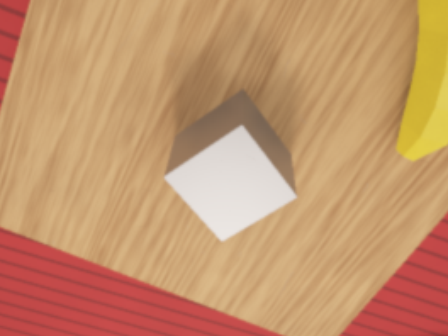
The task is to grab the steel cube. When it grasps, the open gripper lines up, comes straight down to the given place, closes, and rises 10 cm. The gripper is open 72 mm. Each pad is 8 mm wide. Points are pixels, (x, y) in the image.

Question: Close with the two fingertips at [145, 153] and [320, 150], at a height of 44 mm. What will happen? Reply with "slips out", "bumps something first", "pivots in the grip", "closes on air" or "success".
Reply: closes on air
